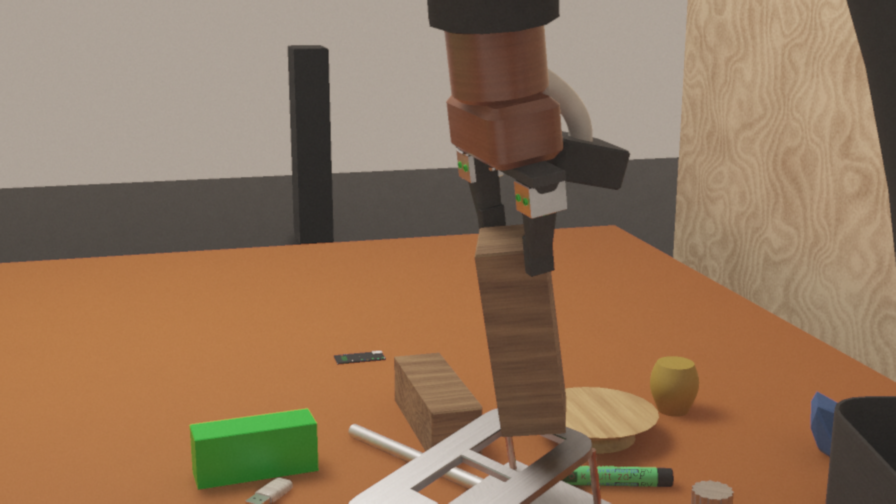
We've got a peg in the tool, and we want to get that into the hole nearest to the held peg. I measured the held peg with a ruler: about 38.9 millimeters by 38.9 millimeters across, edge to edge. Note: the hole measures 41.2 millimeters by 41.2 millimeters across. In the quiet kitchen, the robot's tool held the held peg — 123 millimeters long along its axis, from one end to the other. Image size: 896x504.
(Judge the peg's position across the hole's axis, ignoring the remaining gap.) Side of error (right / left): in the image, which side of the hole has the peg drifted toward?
Right
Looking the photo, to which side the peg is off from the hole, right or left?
Right
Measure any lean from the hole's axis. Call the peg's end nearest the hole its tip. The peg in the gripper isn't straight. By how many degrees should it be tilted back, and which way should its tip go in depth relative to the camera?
2°, tip toward the camera
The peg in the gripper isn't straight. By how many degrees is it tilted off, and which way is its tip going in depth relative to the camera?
2°, tip away from the camera
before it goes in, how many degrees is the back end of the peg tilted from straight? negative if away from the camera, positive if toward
+2°
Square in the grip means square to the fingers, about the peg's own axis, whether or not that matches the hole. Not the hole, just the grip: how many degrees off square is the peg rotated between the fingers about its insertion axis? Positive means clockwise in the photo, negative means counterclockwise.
30°
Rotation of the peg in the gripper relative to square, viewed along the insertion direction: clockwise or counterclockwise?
Clockwise
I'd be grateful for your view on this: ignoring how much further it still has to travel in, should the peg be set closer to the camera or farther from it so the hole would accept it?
closer
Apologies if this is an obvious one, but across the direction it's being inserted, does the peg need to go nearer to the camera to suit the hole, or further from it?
nearer
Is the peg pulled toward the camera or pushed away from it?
pushed
